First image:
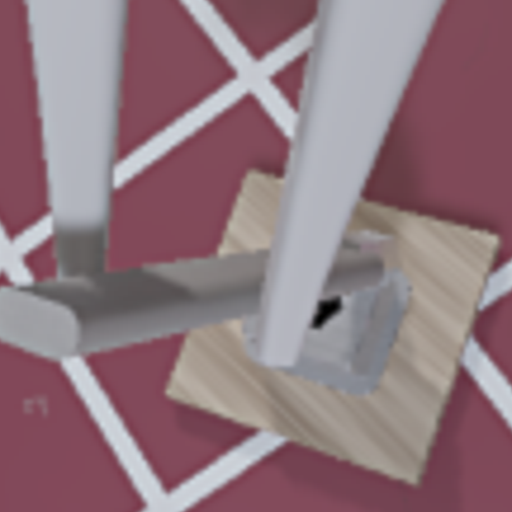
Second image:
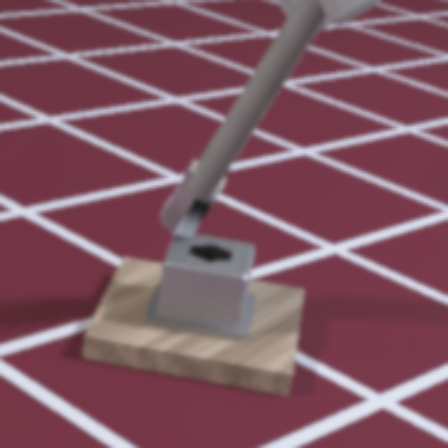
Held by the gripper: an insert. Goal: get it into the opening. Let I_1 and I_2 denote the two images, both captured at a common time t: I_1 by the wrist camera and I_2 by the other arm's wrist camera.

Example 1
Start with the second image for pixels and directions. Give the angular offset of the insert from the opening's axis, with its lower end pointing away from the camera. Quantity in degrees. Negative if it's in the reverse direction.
11
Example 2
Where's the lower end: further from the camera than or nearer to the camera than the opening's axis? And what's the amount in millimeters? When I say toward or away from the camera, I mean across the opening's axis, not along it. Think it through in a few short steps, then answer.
The second image: lower end at [176, 224], opening at [210, 252]
The first image: lower end at [376, 258], opening at [312, 299]
Let g be the gap along the axis, d the offset away from the second image's camera, and s the offset to the right in the second image
s ≈ -7.6 mm
In the second image it looks 4.5 mm out along the axis: 0.93 g + 0.37 d + 0.01 s = 4.5
In the first image it looks -1.0 mm out along the axis: 0.29 g - 0.75 d - 0.59 s = -1.0
Solving: g = 1.7 mm, d = 8.0 mm
Answer: further, 8.0 mm
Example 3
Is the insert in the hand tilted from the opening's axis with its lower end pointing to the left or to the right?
left
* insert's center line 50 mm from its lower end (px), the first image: [203, 290]
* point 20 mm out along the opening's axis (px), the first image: [284, 265]
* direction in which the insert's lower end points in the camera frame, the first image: [0.59, -0.05, 0.81]
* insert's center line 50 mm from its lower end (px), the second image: [309, 13]
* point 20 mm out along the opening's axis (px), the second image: [226, 153]
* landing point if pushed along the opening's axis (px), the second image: [175, 232]
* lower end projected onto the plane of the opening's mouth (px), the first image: [378, 261]
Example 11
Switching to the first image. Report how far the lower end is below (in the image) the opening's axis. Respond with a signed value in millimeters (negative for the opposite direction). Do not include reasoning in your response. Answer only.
-4.7
